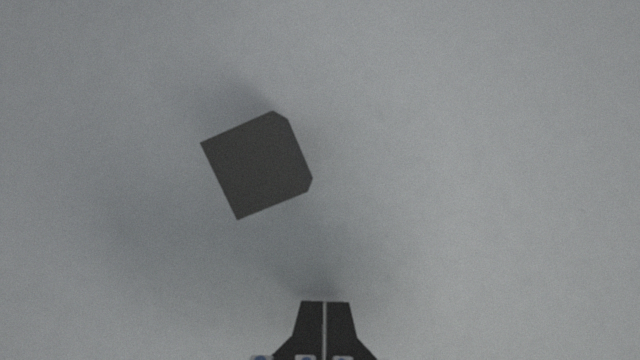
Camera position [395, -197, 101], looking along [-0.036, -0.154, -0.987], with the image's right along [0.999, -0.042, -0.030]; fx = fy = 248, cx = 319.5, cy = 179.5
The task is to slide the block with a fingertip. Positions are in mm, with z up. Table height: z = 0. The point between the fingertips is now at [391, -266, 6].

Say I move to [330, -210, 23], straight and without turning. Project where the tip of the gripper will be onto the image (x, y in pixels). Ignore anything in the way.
[131, 191]

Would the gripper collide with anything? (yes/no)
no
